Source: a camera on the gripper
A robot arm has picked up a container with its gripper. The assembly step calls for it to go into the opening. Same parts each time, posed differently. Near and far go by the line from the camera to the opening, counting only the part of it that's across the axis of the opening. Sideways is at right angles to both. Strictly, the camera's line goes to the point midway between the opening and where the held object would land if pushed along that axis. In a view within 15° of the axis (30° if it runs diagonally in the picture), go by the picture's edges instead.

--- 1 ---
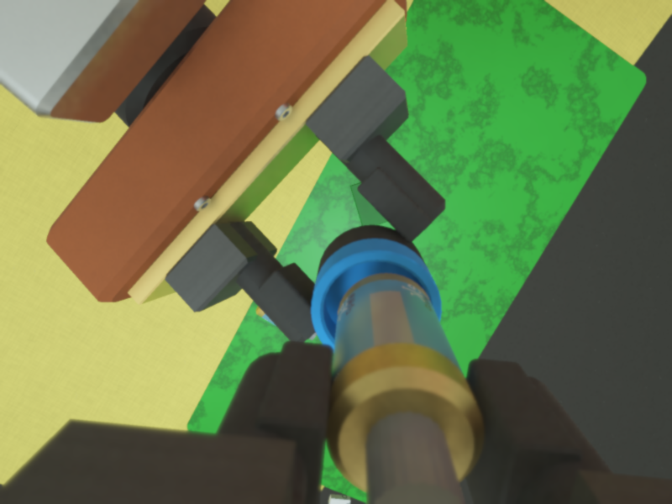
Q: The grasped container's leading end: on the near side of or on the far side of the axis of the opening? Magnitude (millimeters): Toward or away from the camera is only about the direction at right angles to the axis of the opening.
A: Far side, 0.6 mm

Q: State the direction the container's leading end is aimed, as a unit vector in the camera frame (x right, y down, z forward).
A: [0.05, -0.25, 0.97]

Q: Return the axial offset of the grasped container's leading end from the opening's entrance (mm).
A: 0.7 mm

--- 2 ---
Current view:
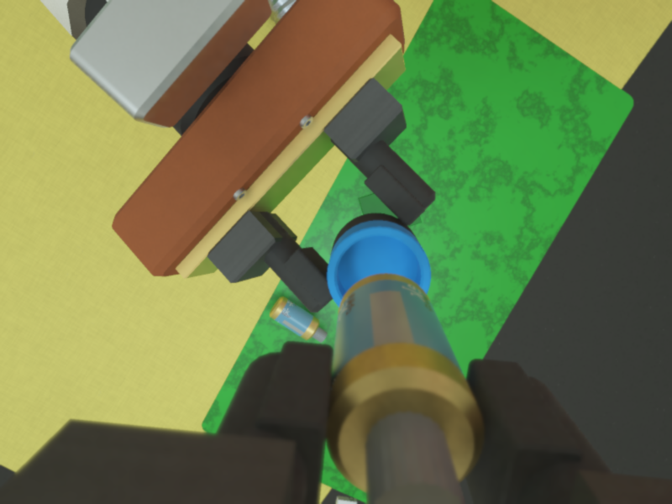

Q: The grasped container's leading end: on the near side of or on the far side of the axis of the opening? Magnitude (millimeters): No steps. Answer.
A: 0.0 mm

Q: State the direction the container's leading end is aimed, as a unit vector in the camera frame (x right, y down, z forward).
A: [0.05, -0.25, 0.97]

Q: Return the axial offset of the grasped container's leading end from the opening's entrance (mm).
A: 28.0 mm

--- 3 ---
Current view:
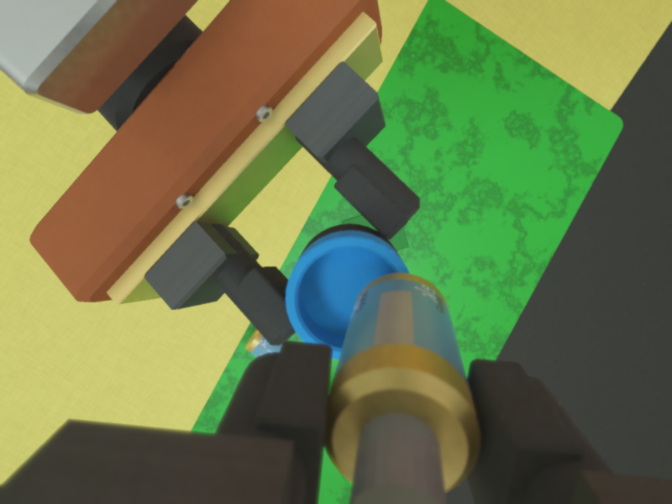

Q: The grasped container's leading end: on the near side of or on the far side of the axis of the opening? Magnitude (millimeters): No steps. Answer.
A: Far side, 5.4 mm

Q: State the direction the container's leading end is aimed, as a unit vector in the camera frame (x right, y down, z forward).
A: [0.15, -0.26, 0.95]

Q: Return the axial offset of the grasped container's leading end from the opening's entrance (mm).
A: 1.6 mm

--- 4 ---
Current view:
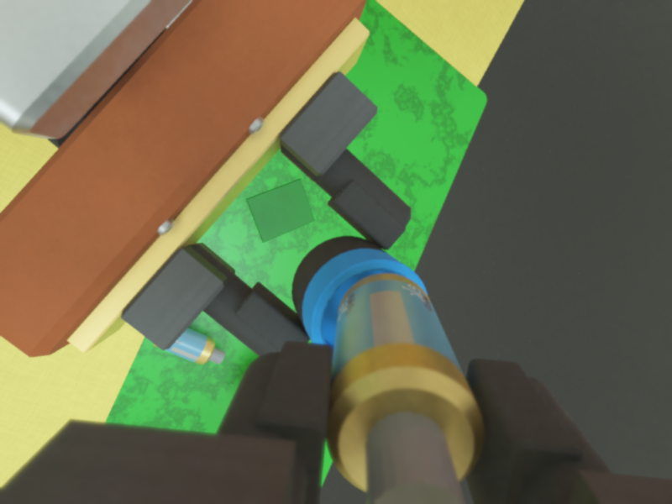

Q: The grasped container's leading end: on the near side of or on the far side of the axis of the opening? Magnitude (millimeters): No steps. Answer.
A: Near side, 1.2 mm

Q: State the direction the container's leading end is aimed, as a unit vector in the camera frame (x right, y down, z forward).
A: [0.05, -0.25, 0.97]

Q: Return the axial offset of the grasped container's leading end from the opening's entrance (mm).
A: 3.4 mm

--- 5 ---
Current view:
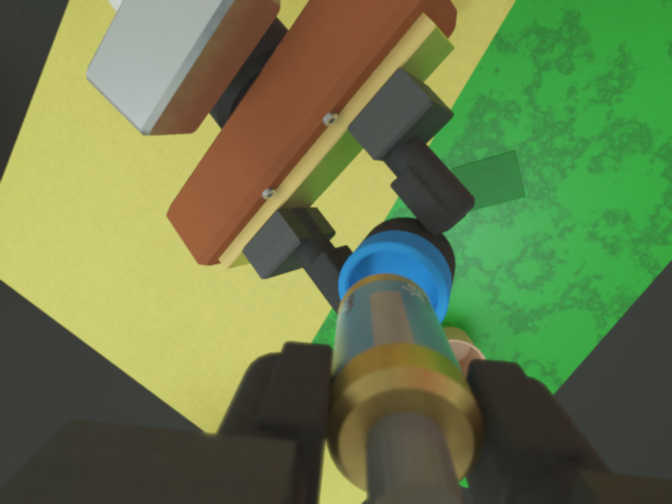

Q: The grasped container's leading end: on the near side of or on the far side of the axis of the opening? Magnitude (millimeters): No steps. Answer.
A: Near side, 4.2 mm

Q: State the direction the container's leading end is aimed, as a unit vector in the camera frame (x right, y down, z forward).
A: [0.05, -0.25, 0.97]

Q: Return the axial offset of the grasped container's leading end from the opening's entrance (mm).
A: 17.6 mm

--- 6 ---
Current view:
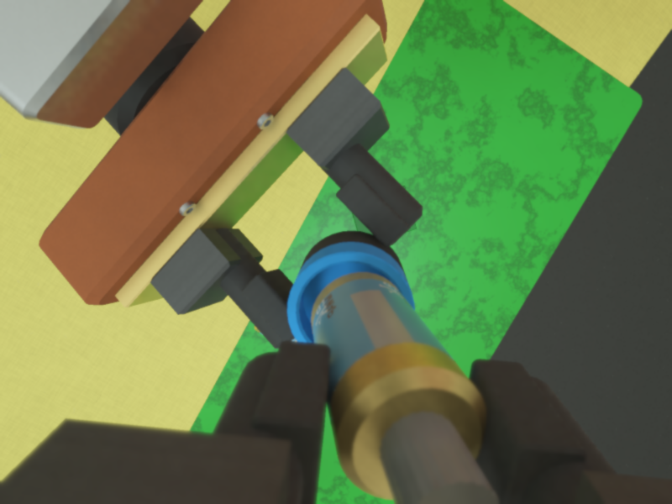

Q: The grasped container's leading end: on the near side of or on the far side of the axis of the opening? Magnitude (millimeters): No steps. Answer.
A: Near side, 1.2 mm

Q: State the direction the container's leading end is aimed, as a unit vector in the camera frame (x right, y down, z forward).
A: [-0.15, -0.26, 0.95]

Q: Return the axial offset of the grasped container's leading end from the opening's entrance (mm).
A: 2.7 mm

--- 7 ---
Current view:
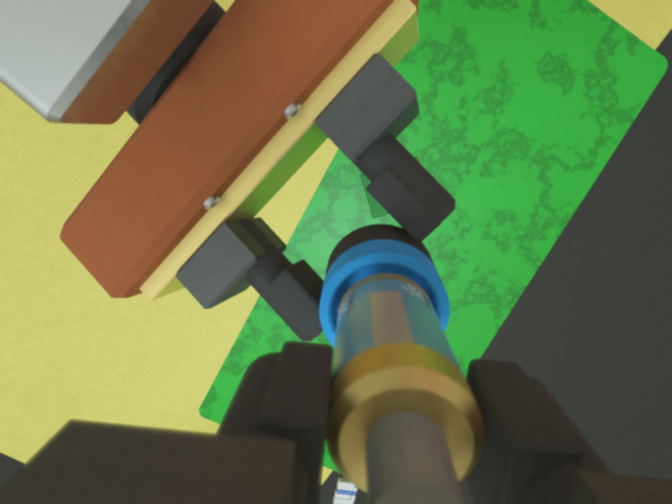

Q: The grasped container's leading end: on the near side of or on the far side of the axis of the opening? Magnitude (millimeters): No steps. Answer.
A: Near side, 0.3 mm

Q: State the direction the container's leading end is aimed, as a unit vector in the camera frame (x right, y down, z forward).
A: [0.05, -0.25, 0.97]

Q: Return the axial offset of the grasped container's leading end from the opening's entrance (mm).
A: 1.0 mm

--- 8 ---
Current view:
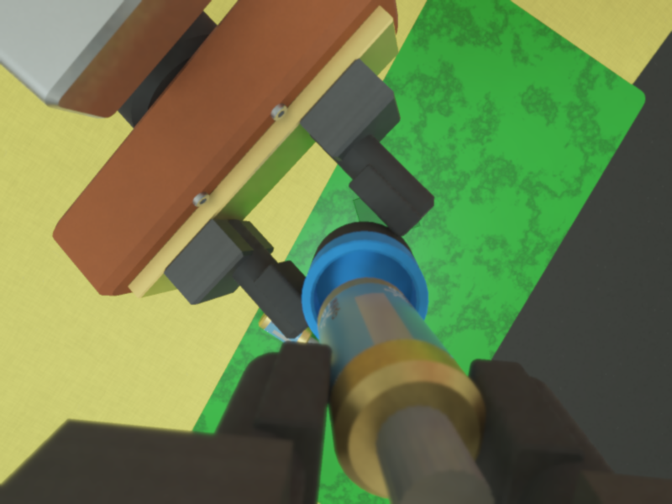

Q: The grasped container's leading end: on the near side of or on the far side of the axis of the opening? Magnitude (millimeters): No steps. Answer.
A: Far side, 2.9 mm

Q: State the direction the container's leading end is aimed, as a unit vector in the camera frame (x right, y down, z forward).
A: [-0.10, -0.21, 0.97]

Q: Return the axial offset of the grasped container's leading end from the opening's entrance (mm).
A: 4.2 mm
